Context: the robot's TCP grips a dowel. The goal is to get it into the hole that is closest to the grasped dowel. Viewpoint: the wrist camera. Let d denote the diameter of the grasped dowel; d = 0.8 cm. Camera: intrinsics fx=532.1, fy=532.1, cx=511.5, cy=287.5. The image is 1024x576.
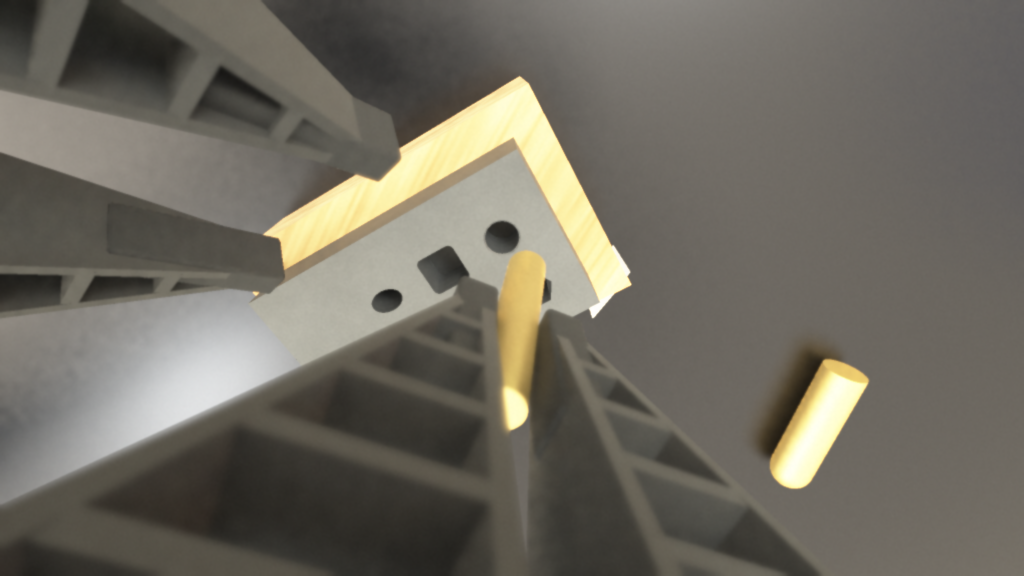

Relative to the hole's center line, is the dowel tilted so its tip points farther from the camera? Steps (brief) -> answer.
If it were straight, the dowel would be seen about 22° from end-on
It's seen about 27° from end-on
Its back end leans 27 - 22 = 5° farther from the camera, so its tip points closer to the camera
Final answer: No
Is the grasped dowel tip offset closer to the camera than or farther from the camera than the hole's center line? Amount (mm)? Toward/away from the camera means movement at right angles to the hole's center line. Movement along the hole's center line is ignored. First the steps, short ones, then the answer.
Tip at (526, 267), hole at (502, 238)
Gap along the axis ≈ 25.5 mm
Pushed straight in, it lands at (520, 230)
Its miss has a component of 5.2 px closer to the camera
Scale that way ≈ 3.73 px/mm
Offset = 5.2 / 3.73 = 1.4 mm
Final answer: Closer, 1.4 mm
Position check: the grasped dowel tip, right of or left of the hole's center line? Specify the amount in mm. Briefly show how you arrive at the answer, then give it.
Tip at (526, 267), hole at (502, 238)
Gap along the axis ≈ 25.5 mm
Pushed straight in, it lands at (520, 230)
Its miss has a component of 19.2 px right
Scale that way ≈ 3.91 px/mm
Offset = 19.2 / 3.91 = 4.9 mm
Final answer: Right, 4.9 mm
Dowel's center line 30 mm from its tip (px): (510, 351)
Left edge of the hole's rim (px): (485, 240)
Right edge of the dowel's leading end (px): (545, 267)
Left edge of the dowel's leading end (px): (508, 268)
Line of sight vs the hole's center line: 19°
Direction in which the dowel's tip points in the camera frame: [0.11, -0.49, 0.87]
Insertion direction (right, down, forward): [-0.04, -0.40, 0.91]
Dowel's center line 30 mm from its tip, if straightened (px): (538, 337)
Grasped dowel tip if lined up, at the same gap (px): (504, 276)
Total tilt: 10°
